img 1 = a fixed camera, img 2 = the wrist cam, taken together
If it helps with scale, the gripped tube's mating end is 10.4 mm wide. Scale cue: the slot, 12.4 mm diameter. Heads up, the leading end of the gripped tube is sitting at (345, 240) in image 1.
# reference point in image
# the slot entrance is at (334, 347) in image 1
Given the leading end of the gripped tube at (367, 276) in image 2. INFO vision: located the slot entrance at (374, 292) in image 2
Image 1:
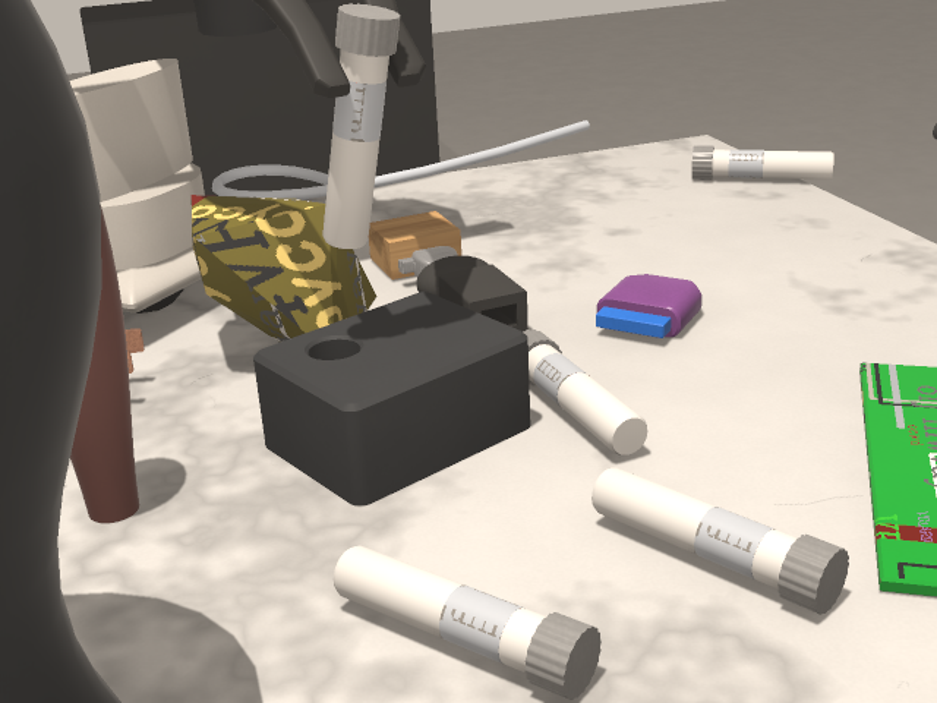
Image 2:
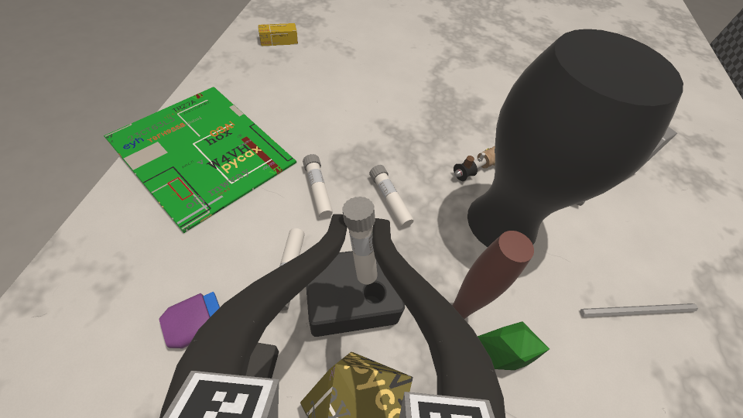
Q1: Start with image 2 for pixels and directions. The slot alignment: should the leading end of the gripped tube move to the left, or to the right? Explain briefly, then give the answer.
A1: Tip at (367, 276), slot at (374, 292)
Gap along the axis ≈ 24.8 mm
Pushed straight in, it lands at (363, 294)
Its miss has a component of 10.0 px to the left
Scale that way ≈ 1.76 px/mm
Offset = 10.0 / 1.76 = 5.7 mm
=> right

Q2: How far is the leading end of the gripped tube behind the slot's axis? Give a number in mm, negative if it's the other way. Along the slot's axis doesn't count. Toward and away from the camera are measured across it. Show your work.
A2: Image 2: tip at (367, 276), slot at (374, 292)
Image 1: tip at (345, 240), slot at (334, 347)
Let g be the gap along the axis, d the offset away from image 2's camera, and s the offset to the right in image 2
s ≈ -5.6 mm
In image 2 it looks 6.6 mm out along the axis: 0.37 g + 0.93 d + 0.03 s = 6.6
In image 1 it looks 24.0 mm out along the axis: 0.91 g - 0.41 d - 0.08 s = 24.0
Solving: g = 24.7 mm, d = -2.6 mm
=> -2.6

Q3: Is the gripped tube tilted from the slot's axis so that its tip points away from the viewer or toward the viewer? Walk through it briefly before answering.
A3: Tip at (367, 276)
50 mm back along its center line: (358, 211)
If it were straight, that would be at (376, 225)
The difference has a component of 11.0 px away from the viewer
At about 2.1 px/mm, that's 11.0 / 2.1 = 5.2 mm
Its top leans asin(5.2 / 50) = 6° that way, so its tip points toward the viewer
=> toward

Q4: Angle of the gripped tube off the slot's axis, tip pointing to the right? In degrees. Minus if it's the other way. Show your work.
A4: Tip at (367, 276)
50 mm back along its center line: (358, 211)
If it were straight, that would be at (376, 225)
The difference has a component of 21.1 px to the left
At about 2.49 px/mm, that's 21.1 / 2.49 = 8.5 mm
Its top leans asin(8.5 / 50) = 10° that way, so its tip points to the right
=> 10
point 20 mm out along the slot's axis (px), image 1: (325, 267)
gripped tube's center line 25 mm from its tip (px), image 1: (356, 136)
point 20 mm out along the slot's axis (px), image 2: (378, 278)
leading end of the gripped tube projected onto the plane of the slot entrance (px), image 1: (354, 339)
